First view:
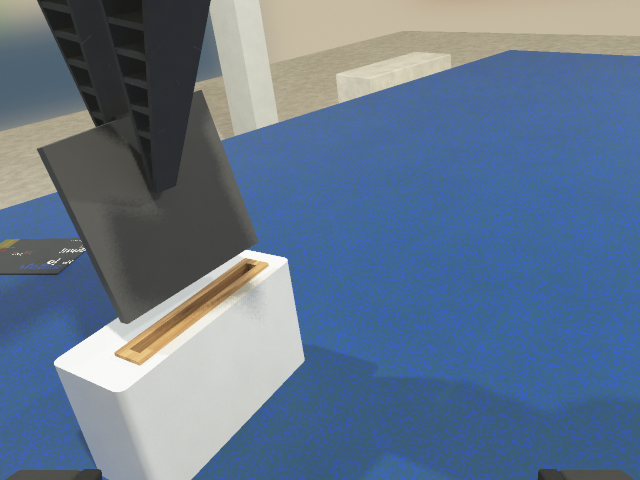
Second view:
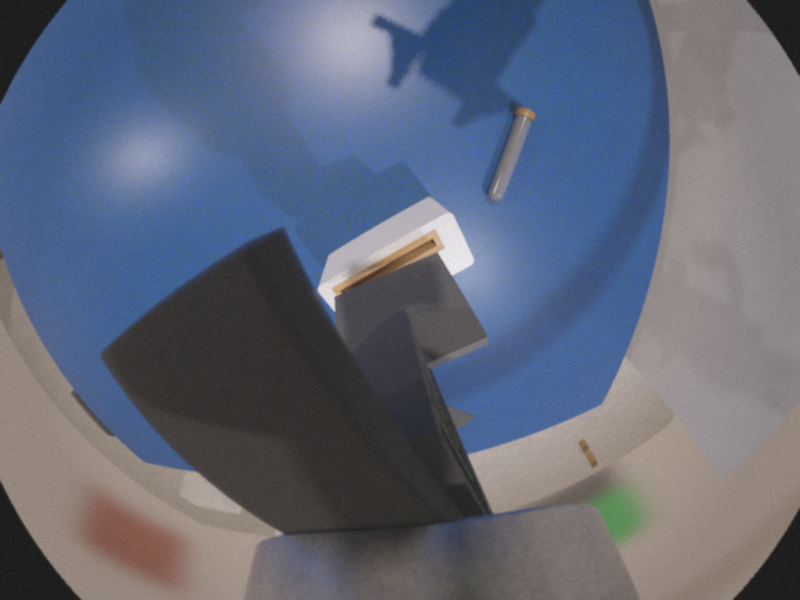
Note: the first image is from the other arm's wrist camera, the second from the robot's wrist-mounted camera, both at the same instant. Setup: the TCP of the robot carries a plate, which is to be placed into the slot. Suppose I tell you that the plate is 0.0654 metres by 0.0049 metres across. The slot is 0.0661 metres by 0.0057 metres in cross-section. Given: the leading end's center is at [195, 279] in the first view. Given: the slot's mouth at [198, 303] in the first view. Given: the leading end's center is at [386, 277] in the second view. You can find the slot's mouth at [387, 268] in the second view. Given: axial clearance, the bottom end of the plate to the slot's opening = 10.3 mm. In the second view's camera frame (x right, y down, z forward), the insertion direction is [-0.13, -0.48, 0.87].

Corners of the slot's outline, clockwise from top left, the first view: [129, 349], [246, 263], [256, 265], [139, 353]
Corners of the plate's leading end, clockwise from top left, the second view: [334, 296], [437, 251], [439, 258], [337, 301]
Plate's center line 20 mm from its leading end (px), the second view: [393, 299]
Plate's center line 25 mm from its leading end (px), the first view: [170, 220]
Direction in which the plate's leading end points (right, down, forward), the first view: [0.30, 0.90, 0.32]
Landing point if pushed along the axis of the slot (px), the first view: [201, 301]
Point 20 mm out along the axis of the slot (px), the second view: [389, 283]
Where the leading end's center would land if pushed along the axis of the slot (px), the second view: [385, 269]
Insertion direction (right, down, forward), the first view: [0.13, 0.89, 0.44]

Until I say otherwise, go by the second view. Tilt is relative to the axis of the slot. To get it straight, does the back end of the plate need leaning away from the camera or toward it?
Toward the camera

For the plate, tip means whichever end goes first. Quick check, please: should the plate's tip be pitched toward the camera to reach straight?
No

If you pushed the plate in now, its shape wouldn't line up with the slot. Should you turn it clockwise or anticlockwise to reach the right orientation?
Turn it anticlockwise.

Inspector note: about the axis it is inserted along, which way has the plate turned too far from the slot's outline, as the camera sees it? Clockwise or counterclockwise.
clockwise
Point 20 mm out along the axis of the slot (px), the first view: [187, 258]

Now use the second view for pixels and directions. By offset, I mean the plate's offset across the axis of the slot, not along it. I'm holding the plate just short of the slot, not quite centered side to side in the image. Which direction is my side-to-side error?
Leftward.

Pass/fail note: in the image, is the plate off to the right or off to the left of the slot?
Off to the left

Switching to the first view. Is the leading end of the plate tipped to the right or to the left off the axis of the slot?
Right
